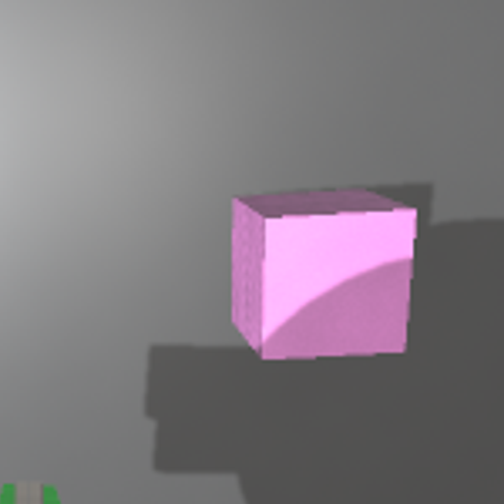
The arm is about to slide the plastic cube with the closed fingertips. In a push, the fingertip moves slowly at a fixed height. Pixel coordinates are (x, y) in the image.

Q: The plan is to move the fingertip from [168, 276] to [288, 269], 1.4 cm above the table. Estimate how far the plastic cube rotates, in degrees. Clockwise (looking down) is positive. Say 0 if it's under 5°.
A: 0
